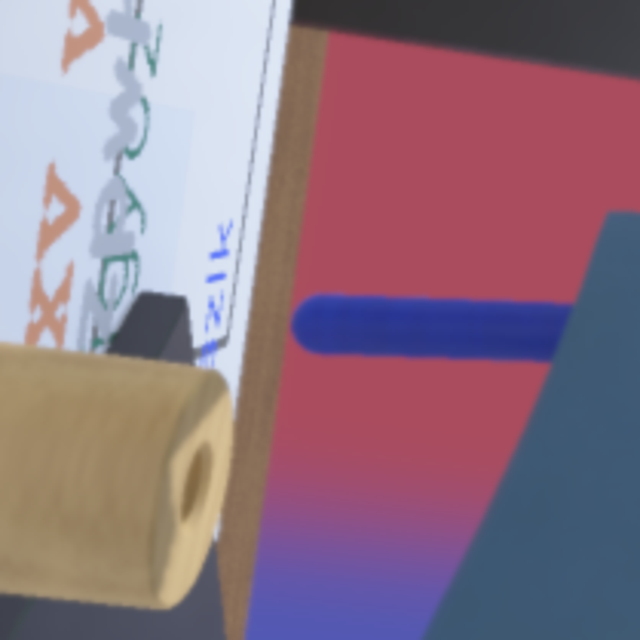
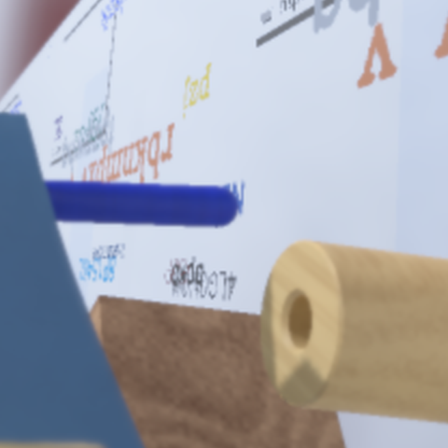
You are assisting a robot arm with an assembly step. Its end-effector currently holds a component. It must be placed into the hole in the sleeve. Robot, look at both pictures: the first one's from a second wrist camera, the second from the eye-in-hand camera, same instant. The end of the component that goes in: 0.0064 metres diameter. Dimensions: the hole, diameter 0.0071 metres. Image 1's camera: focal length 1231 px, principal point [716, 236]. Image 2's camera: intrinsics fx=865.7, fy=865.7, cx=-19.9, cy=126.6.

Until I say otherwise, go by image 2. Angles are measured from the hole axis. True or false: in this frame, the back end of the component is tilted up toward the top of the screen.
False

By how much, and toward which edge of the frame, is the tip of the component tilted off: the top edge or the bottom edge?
5.4° toward the top edge

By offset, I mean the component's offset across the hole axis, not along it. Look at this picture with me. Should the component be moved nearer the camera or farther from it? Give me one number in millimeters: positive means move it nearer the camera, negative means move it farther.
+15.1 mm

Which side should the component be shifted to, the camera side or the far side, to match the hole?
The camera side, 15.1 mm.

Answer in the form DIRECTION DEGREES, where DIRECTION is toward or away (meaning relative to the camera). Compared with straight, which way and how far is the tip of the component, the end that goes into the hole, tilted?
toward 5.9

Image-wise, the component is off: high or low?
High

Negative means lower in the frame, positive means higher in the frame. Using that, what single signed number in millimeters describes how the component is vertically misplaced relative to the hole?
+14.8 mm

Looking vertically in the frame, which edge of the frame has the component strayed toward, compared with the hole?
The top edge
